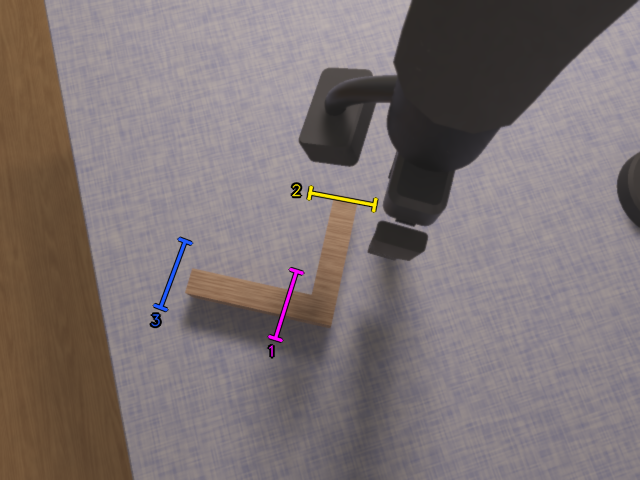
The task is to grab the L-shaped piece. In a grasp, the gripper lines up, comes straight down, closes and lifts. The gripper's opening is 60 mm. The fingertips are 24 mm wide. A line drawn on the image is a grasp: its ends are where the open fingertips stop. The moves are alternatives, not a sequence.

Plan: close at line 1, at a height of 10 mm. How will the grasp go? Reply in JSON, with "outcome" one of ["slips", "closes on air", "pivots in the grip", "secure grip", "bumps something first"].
{"outcome": "secure grip"}

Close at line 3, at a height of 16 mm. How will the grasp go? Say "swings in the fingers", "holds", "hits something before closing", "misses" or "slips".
misses

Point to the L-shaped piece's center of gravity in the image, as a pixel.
(293, 277)
